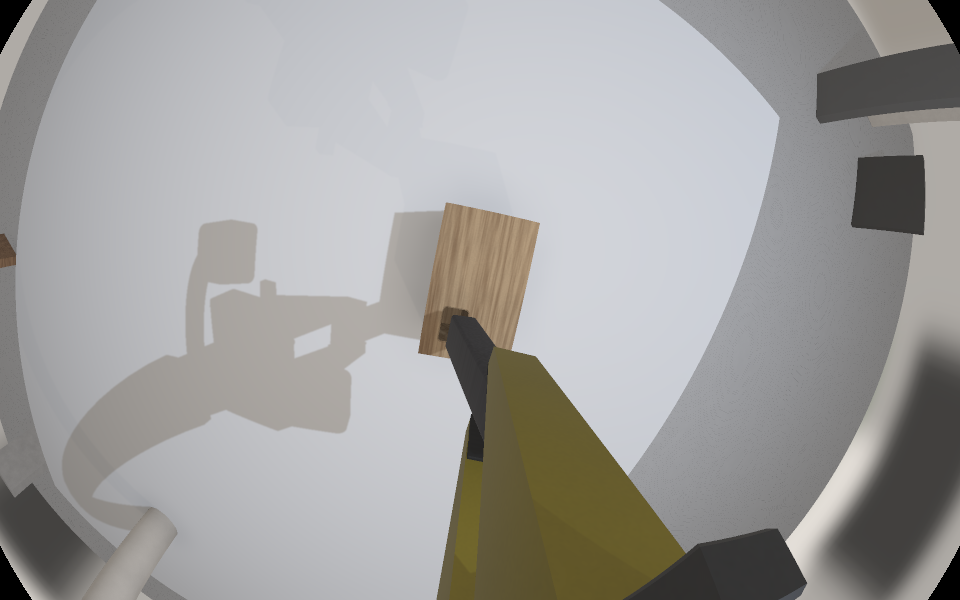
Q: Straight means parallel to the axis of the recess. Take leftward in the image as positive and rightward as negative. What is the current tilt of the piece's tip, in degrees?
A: 7.1°
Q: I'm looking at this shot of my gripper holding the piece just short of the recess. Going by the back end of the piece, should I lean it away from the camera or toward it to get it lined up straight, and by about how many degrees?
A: Toward the camera, 6.3°
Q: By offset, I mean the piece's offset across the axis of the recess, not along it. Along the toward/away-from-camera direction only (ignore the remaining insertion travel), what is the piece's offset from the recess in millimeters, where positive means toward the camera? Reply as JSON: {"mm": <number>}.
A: {"mm": -1}
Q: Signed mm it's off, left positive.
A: -3 mm
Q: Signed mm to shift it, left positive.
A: 3 mm
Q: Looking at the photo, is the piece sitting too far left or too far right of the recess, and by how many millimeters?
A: Too far right, 3 mm
